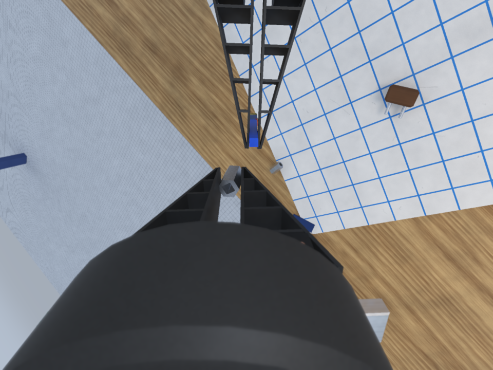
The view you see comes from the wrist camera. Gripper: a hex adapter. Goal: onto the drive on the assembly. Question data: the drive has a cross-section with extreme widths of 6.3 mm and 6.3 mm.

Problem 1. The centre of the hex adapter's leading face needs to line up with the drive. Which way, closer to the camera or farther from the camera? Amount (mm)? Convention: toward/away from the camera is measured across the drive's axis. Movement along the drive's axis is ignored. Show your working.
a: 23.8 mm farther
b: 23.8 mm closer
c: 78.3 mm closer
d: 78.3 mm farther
Leading end at (234, 173), drive at (253, 142)
Gap along the axis ≈ 2.3 mm
Pushed straight on, it lands at (234, 172)
Its miss has a component of 30.9 px farther from the camera
Scale that way ≈ 1.3 px/mm
Offset = 30.9 / 1.3 = 23.8 mm
=> b
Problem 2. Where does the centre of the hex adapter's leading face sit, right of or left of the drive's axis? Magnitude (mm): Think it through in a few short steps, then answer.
Leading end at (234, 173), drive at (253, 142)
Gap along the axis ≈ 2.3 mm
Pushed straight on, it lands at (234, 172)
Its miss has a component of 16.3 px left
Scale that way ≈ 1.37 px/mm
Offset = 16.3 / 1.37 = 11.9 mm
=> 11.9 mm left
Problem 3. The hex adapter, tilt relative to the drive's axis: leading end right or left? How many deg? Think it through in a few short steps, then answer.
Leading end at (234, 173)
20 mm back along its center line: (229, 186)
If it were straight, that would be at (232, 184)
The difference has a component of 3.4 px left
At about 1.49 px/mm, that's 3.4 / 1.49 = 2.3 mm
Its back end leans asin(2.3 / 20) = 7° that way, so its leading end points right
=> 7° right
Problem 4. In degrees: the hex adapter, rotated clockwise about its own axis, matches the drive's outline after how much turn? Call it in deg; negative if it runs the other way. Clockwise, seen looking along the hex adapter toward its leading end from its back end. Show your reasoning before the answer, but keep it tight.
Across its leading end, its midline runs from (230, 165) to (239, 180)
Matched to the drive, that would run from (234, 164) to (235, 181)
So it's rolled about 28° counterclockwise
=> 28
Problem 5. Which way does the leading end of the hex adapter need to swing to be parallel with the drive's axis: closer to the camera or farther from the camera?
Farther
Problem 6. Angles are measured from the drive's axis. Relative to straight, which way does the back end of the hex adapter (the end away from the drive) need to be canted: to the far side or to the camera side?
Camera side
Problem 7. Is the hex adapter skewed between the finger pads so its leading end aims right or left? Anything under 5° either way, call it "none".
Right
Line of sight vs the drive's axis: 16°
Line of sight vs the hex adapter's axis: 28°
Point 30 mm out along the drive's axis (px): (254, 156)
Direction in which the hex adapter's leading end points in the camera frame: [0.12, -0.46, 0.88]
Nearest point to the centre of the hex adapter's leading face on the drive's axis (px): (253, 143)
